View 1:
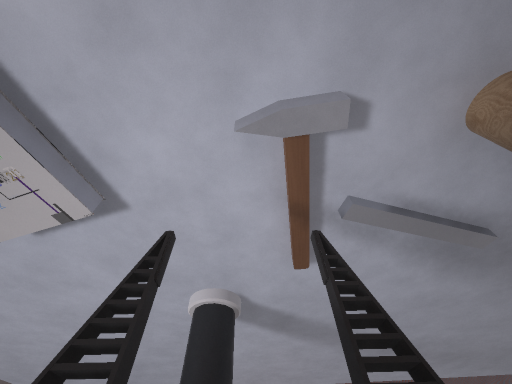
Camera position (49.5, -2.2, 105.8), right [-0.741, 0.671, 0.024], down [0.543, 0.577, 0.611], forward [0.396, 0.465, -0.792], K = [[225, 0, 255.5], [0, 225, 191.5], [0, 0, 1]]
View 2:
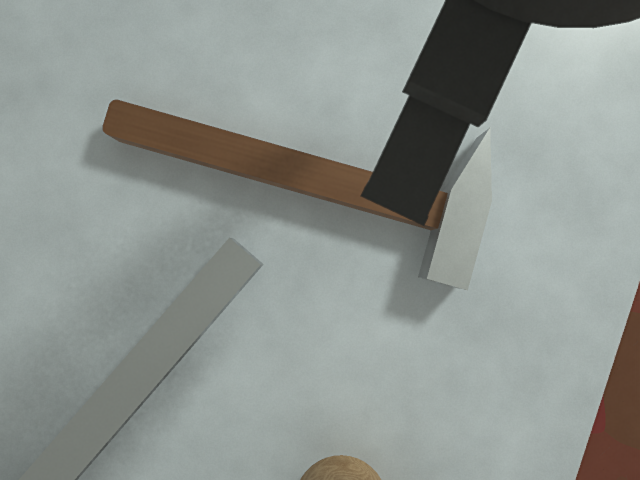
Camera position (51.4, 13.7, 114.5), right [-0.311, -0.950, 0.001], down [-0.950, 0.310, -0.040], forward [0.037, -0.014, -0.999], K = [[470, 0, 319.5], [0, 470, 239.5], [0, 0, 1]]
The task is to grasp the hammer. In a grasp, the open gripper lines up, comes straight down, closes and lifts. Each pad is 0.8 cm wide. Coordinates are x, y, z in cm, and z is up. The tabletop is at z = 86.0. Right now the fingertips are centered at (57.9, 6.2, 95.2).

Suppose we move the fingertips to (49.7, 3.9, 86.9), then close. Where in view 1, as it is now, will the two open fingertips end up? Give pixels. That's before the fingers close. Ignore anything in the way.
(240, 90) and (357, 92)

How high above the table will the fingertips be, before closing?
0.9 cm

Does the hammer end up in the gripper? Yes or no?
No

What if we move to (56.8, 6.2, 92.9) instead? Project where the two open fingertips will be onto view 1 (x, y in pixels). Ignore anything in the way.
(192, 203) and (316, 203)

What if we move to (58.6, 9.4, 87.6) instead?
(216, 196) and (306, 196)

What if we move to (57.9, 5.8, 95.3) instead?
(169, 232) and (308, 232)

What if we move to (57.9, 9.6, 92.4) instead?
(216, 228) and (325, 227)

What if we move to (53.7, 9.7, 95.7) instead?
(254, 236) and (393, 235)

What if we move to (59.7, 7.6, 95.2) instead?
(176, 255) and (301, 254)

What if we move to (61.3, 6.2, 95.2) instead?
(147, 256) and (273, 255)

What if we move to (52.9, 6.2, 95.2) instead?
(225, 194) and (380, 195)
